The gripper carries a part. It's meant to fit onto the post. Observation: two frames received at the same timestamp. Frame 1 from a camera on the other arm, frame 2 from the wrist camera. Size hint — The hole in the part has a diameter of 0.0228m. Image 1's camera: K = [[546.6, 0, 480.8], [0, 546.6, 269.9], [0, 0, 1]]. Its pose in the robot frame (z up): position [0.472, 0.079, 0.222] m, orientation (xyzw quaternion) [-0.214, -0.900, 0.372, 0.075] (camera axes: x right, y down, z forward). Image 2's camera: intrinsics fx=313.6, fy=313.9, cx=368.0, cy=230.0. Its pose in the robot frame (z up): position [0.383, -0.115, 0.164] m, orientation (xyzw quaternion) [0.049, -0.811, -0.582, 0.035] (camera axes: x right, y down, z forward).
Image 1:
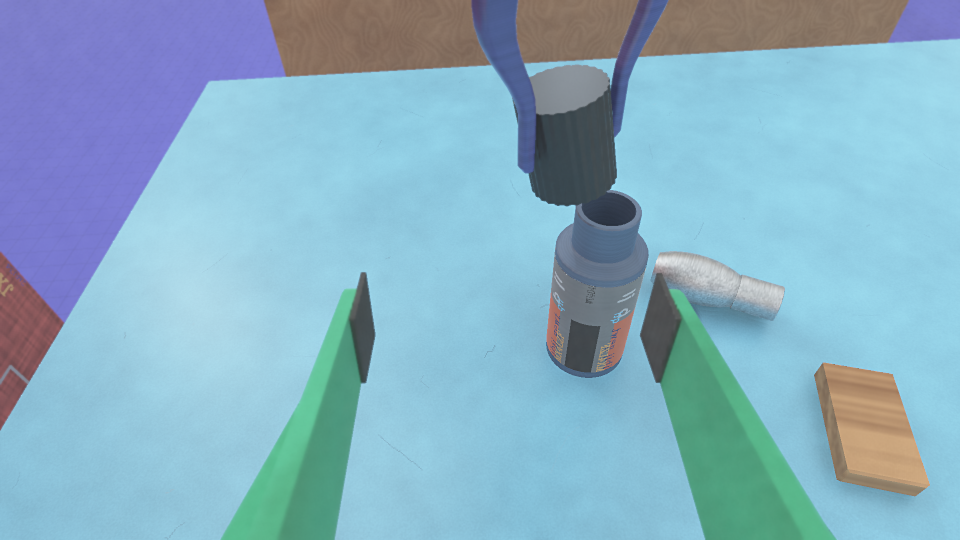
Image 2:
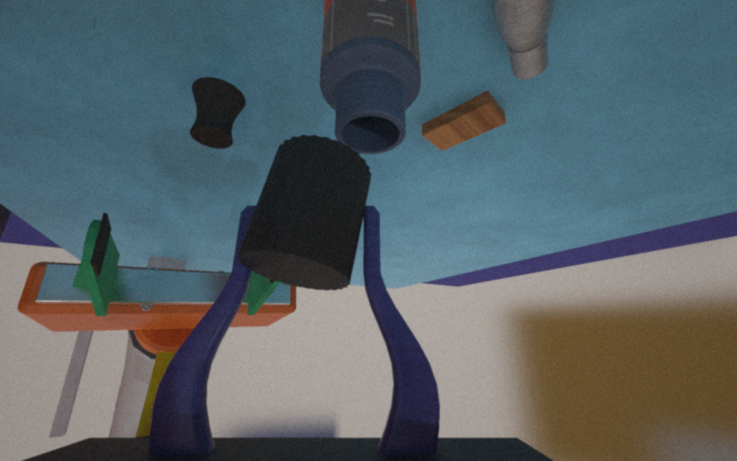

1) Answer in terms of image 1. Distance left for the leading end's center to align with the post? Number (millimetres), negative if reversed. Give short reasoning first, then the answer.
Leading end at (573, 178), post at (608, 208)
Gap along the axis ≈ 14.7 mm
Pushed straight on, it lands at (569, 214)
Its miss has a component of 38.4 px left
Scale that way ≈ 3.03 px/mm
Offset = 38.4 / 3.03 = 12.7 mm
Answer: -12.7

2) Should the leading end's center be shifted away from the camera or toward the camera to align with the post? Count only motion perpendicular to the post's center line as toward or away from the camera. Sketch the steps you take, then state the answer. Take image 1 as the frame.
Image 1: leading end at (573, 178), post at (608, 208)
Image 2: leading end at (324, 169), post at (370, 135)
Let g be the gap along the axis, d the offset away from image 1's camera, and s the offset to the right in image 1
s ≈ -12.7 mm
In image 1 it looks 7.6 mm out along the axis: 0.79 g + 0.62 d + 0.03 s = 7.6
In image 2 it looks 9.0 mm out along the axis: 0.81 g - 0.4 d + 0.42 s = 9.0
Solving: g = 14.8 mm, d = -5.9 mm
Answer: away

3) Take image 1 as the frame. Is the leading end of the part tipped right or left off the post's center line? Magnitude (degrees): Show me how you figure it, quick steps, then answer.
Leading end at (573, 178)
30 mm back along its center line: (560, 91)
If it were straight, that would be at (583, 89)
The difference has a component of 22.5 px left
At about 3.64 px/mm, that's 22.5 / 3.64 = 6.2 mm
Its rear end leans asin(6.2 / 30) = 12° that way, so its leading end points right
Answer: right, 12 degrees
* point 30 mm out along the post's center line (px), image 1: (623, 129)
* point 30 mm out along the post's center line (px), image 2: (370, 226)
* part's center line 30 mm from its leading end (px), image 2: (295, 269)
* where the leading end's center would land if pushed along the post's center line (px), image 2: (326, 125)

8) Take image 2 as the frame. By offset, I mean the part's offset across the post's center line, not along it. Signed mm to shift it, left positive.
-13.4 mm

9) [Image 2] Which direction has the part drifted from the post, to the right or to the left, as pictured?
It has drifted to the left.
